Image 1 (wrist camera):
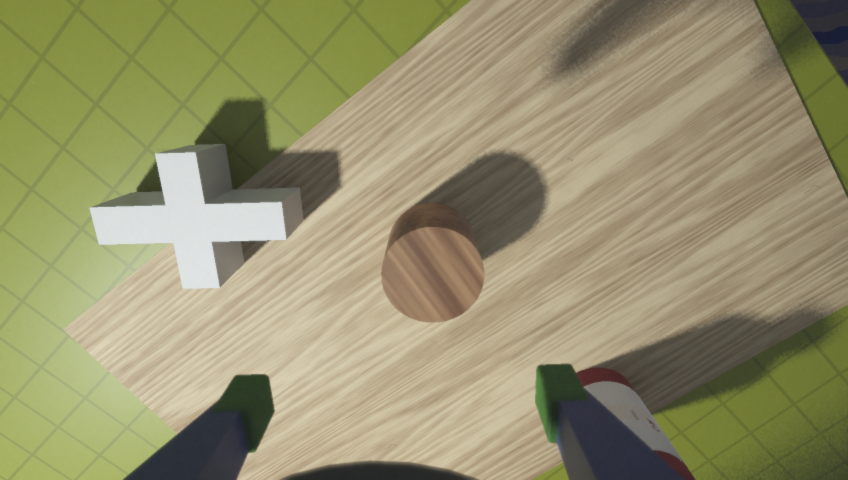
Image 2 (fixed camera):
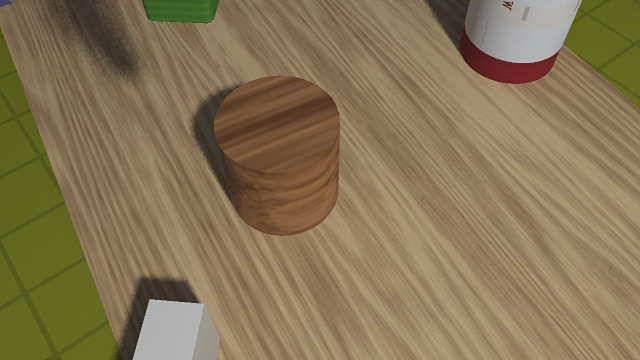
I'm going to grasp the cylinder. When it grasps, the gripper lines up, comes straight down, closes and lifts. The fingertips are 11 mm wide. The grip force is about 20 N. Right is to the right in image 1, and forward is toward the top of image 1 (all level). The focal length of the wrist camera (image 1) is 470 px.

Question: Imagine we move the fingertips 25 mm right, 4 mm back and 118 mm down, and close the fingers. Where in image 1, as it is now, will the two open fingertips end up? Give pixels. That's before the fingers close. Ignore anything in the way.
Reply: [391, 261] and [533, 256]

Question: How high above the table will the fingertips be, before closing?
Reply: 26 mm

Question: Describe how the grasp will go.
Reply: A finger hits the cylinder on the way in.

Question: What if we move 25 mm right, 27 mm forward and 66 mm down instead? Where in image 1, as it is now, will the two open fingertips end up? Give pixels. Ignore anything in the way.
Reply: [379, 234] and [567, 227]

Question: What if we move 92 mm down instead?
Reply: [333, 272] and [492, 266]

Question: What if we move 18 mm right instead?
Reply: [335, 393] and [599, 385]

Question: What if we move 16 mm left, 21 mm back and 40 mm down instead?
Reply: [268, 375] and [464, 369]
